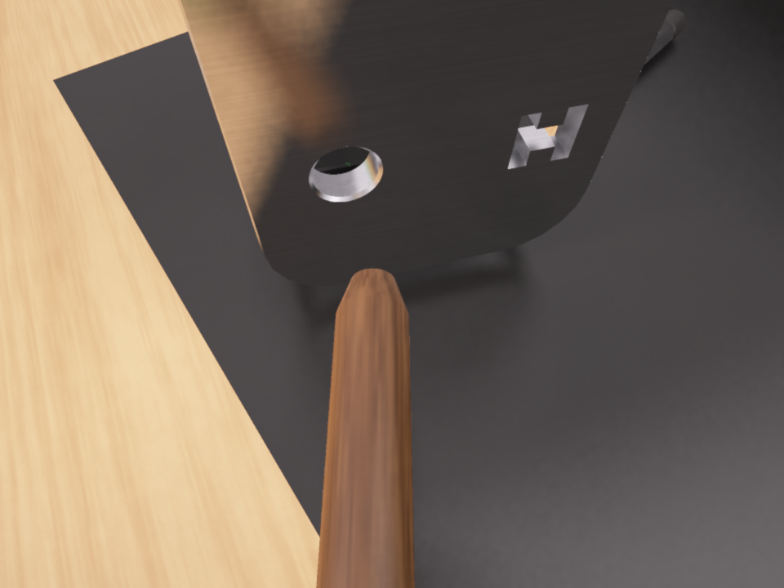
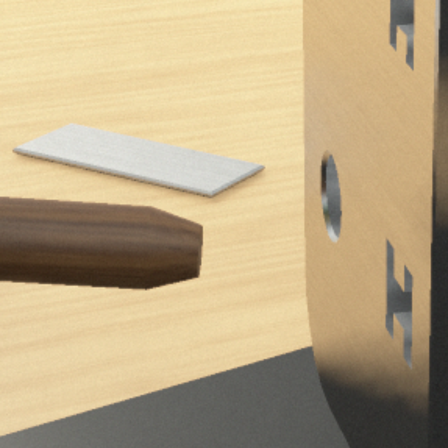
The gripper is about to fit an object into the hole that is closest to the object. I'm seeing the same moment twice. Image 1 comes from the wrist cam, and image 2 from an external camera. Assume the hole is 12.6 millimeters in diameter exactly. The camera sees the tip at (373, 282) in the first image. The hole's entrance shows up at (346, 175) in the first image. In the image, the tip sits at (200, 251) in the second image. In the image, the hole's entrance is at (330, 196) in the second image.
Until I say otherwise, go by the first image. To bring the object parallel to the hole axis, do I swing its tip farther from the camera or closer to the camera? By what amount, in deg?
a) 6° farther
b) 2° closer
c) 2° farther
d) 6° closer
d
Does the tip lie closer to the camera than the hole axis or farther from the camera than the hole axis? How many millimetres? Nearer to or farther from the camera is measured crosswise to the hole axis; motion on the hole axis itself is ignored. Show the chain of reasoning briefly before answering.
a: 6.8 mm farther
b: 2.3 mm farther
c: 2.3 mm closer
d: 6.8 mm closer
The first image: tip at (373, 282), hole at (346, 175)
The second image: tip at (200, 251), hole at (330, 196)
Let g be the gap along the axis, d the offset away from the first image's camera, and s the offset to the right in the first image
s ≈ -0.9 mm
In the first image it looks 18.9 mm out along the axis: 0.72 g + 0.69 d = 18.9
In the second image it looks 6.4 mm across the axis (down is positive): 0.97 d + 0.24 s = 6.4
Solving: g = 19.7 mm, d = 6.8 mm
Final answer: a
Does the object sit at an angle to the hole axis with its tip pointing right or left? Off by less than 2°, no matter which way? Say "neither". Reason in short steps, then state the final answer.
Tip at (373, 282)
30 mm back along its center line: (369, 449)
If it were straight, that would be at (421, 446)
The difference has a component of 50.6 px left
At about 6.83 px/mm, that's 50.6 / 6.83 = 7.4 mm
Its rear end leans asin(7.4 / 30) = 14° that way, so its tip points right
Final answer: Right
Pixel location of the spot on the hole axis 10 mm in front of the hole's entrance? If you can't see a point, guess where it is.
(358, 216)
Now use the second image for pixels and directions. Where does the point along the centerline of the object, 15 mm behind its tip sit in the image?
(96, 244)
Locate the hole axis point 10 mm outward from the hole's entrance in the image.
(264, 202)
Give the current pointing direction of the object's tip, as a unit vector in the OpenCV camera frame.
[0.99, 0.06, 0.13]
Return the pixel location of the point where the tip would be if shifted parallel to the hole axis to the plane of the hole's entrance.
(331, 239)
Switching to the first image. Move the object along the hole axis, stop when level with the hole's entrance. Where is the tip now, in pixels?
(349, 200)
